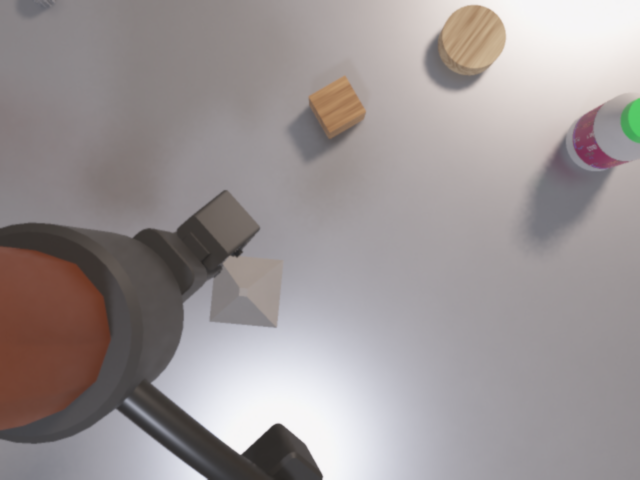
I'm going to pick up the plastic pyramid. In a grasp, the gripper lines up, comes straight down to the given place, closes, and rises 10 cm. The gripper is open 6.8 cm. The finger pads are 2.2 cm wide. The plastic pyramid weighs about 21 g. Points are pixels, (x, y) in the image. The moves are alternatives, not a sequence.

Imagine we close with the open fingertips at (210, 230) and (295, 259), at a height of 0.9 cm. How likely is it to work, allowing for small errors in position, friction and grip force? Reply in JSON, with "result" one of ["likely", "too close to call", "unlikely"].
{"result": "unlikely"}

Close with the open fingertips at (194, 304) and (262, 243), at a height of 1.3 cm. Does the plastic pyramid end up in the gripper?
No
